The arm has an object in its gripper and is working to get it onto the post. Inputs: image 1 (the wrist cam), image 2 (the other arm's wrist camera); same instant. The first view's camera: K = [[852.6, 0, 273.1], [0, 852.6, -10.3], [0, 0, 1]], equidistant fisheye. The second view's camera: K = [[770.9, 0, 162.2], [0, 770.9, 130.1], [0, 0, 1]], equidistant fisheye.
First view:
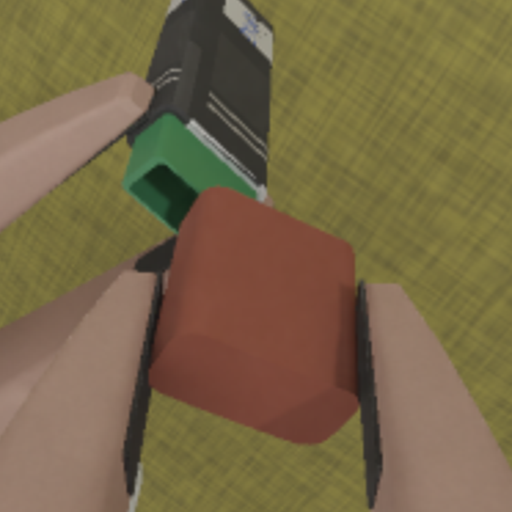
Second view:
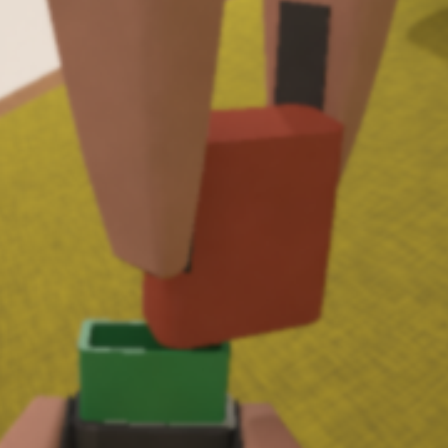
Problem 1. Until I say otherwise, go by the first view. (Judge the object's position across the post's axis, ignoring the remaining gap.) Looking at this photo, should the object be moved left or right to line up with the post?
It should be moved left.
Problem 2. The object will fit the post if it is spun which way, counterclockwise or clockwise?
clockwise
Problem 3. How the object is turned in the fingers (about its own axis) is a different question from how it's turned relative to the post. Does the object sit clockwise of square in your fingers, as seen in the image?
Yes
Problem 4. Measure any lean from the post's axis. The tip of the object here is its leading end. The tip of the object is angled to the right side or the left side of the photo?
It is angled to the right side.
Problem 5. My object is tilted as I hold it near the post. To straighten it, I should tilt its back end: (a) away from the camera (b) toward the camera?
b
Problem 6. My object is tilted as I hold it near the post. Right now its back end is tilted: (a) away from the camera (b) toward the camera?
a
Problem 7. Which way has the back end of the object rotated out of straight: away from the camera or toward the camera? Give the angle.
Away from the camera, 2°
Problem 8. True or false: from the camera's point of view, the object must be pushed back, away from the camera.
False
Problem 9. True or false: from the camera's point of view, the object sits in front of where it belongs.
False
